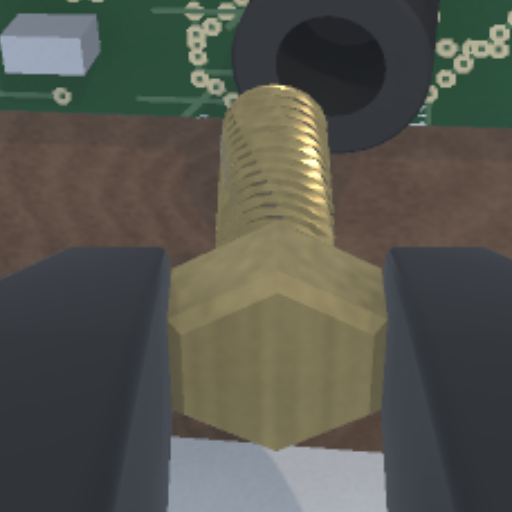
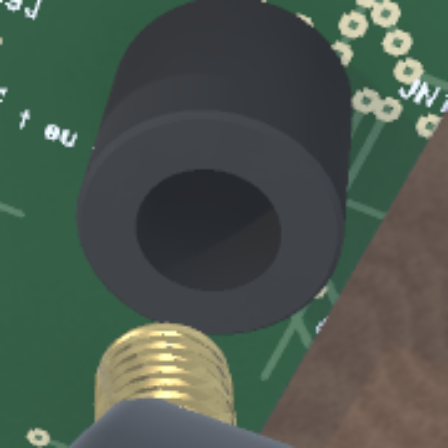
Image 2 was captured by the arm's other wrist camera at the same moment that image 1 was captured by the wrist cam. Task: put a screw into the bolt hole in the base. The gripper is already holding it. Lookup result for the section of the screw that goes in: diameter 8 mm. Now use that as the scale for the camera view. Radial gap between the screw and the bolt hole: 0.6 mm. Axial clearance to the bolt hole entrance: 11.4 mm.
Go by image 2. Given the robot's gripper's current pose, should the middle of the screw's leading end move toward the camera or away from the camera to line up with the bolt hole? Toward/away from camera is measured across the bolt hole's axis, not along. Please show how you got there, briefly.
Image 2: leading end at [163, 377], bolt hole at [208, 232]
Image 1: leading end at [274, 126], bolt hole at [330, 67]
Let g be the gap along the axis, d the offset away from image 2's camera, and s the offset to the right in image 2
s ≈ -1.0 mm
In image 2 it looks 8.8 mm out along the axis: 0.57 g + 0.82 d + 0.01 s = 8.8
In image 1 it looks -2.9 mm across the axis (right is positive): -0.89 d + 0.45 s = -2.9
Solving: g = 11.5 mm, d = 2.8 mm
So: Toward

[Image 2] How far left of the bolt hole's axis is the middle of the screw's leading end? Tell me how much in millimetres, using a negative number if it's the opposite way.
1.0

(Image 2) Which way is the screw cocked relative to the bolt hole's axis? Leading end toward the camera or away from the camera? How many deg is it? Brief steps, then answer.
If it were straight, the screw would be seen about 40° from end-on
It's seen about 33° from end-on
Its back end leans 40 - 33 = 7° toward the camera, so its leading end points away from the camera
So: Away, 7 degrees

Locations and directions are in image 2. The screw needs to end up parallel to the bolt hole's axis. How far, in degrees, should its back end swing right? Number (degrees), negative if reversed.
-7

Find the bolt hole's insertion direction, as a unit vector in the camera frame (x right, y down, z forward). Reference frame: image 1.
[0.16, -0.46, 0.87]

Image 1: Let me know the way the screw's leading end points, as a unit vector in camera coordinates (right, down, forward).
[0.00, -0.54, 0.84]

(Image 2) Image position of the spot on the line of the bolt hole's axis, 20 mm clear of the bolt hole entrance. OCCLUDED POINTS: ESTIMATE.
[168, 443]

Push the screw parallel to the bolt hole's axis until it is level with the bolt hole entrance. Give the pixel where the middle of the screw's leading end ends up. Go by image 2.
[185, 264]

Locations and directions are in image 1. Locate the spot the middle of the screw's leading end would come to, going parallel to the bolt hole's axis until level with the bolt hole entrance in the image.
[294, 62]

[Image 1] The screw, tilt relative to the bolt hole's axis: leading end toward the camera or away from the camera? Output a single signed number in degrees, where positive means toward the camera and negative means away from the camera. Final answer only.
3
